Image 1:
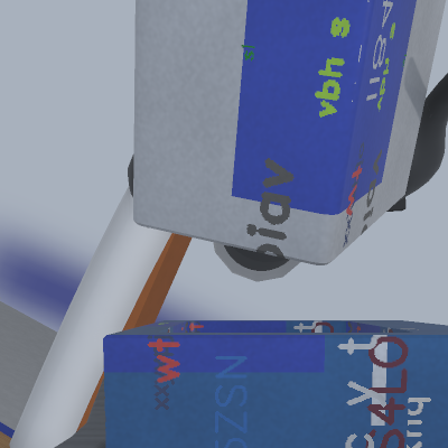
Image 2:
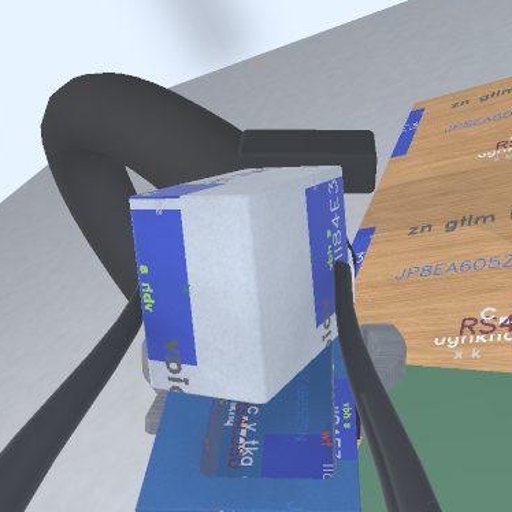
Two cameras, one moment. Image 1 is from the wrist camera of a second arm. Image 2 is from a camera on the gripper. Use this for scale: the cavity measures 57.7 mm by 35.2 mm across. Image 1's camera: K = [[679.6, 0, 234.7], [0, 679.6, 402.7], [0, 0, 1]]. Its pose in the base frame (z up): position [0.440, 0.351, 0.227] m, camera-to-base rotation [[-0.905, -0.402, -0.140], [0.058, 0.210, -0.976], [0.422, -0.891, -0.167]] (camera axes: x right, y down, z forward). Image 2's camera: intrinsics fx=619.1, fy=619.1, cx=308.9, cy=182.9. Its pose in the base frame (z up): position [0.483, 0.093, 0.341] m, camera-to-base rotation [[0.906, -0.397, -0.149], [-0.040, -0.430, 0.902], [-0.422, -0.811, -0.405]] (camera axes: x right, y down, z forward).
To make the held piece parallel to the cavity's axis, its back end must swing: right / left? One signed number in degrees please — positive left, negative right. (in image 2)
-3

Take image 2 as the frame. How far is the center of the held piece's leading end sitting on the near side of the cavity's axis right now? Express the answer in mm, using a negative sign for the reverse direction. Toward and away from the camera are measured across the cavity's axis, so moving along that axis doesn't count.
5.7

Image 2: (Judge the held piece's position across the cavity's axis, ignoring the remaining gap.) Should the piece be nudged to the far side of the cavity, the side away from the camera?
Yes

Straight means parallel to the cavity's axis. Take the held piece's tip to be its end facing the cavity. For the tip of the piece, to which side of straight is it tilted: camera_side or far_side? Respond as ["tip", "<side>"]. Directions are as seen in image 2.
["tip", "camera_side"]

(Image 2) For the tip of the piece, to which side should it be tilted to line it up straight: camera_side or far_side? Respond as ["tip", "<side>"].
["tip", "far_side"]

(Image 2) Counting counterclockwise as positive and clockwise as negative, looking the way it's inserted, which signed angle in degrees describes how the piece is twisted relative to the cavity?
-23°

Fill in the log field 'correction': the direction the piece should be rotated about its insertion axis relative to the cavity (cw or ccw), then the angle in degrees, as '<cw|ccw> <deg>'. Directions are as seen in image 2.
ccw 23

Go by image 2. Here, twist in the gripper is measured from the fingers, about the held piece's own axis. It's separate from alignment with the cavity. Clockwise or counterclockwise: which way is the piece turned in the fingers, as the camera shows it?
clockwise

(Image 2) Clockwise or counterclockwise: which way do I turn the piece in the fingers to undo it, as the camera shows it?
counterclockwise

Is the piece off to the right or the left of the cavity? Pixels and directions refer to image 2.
It's off to the left.

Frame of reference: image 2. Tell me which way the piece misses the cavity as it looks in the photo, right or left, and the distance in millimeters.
Left, 2.8 millimeters

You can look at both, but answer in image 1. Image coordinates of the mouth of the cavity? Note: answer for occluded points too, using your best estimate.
(275, 325)

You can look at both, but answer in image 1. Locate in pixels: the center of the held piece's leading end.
(286, 207)

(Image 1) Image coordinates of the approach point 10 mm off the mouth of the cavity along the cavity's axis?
(275, 267)

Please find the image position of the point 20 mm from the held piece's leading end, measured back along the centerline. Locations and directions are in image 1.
(301, 86)

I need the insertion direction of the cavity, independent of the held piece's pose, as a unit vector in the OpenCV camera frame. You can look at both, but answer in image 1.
[0.00, 0.99, 0.15]

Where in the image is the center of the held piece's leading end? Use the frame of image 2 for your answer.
(262, 350)

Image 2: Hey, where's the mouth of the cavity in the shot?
(274, 389)

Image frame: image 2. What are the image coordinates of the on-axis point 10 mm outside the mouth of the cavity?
(273, 364)

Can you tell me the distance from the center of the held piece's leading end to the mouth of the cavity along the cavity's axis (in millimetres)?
21.0

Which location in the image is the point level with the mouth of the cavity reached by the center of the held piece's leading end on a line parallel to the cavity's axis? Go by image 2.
(265, 405)

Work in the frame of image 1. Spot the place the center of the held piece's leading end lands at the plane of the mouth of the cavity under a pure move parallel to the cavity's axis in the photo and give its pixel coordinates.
(285, 324)

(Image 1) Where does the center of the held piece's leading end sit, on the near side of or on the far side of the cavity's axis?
Far side

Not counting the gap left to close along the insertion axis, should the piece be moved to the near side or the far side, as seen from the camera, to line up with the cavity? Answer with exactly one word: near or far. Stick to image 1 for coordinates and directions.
near

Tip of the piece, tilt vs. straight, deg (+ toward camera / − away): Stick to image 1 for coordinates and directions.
-22°

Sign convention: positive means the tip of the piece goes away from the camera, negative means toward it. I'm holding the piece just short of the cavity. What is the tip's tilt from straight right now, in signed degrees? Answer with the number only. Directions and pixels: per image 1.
22
